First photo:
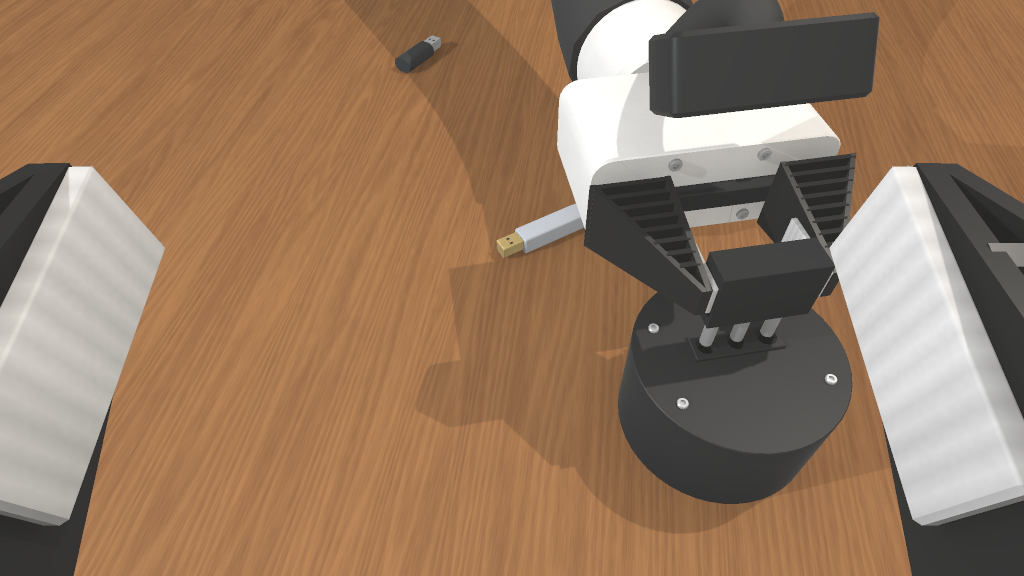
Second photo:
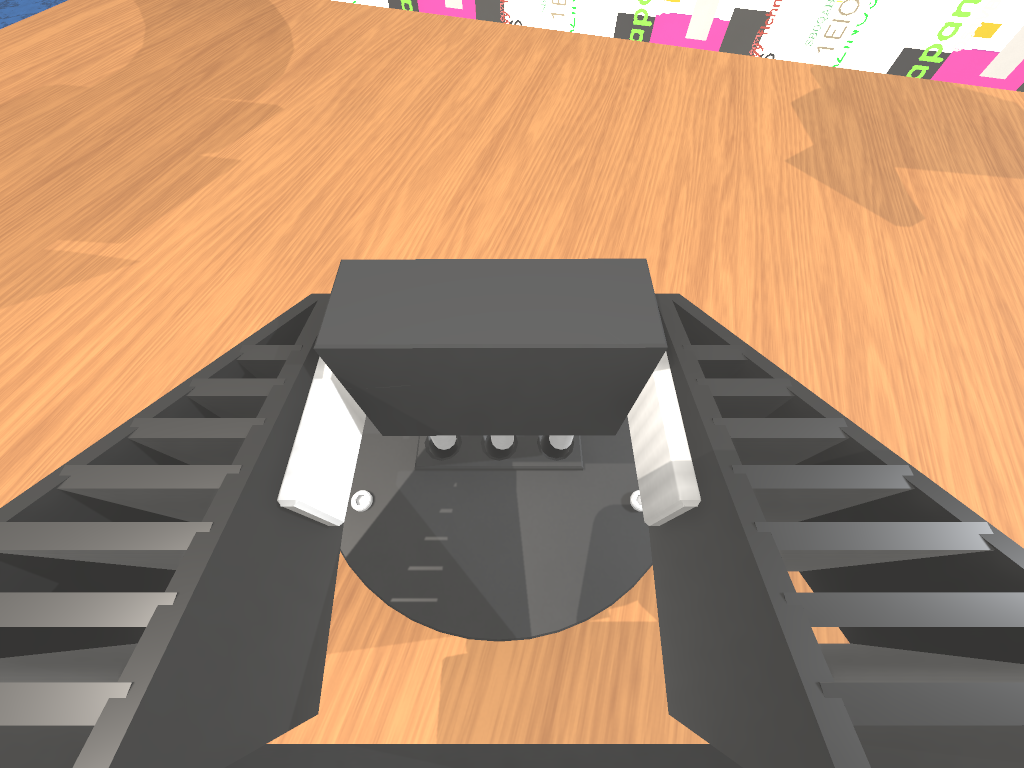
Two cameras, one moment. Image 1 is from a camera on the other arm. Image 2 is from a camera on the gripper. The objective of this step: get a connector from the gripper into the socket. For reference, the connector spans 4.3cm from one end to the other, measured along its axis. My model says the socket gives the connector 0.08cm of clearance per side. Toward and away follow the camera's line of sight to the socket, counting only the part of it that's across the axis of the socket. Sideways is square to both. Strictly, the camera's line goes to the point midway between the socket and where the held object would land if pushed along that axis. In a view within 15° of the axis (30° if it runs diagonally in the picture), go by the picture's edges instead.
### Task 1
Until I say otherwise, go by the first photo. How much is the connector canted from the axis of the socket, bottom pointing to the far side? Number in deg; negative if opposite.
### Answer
-0.1
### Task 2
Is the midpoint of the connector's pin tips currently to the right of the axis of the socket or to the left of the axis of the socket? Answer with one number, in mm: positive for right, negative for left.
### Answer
-0.7
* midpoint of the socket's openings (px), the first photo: [736, 340]
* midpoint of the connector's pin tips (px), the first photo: [736, 336]
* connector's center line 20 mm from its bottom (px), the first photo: [751, 303]
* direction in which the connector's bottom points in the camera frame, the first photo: [0.01, 0.64, 0.77]
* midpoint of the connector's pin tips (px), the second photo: [502, 438]
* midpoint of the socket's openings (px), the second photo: [499, 442]
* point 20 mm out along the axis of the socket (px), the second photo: [495, 400]
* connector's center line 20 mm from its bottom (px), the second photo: [499, 394]
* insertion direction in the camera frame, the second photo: [0.00, 0.50, 0.86]
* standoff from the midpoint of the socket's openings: 2.7 mm
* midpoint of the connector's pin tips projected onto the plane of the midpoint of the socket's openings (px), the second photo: [502, 443]
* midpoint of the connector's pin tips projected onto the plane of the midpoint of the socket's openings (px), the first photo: [734, 340]
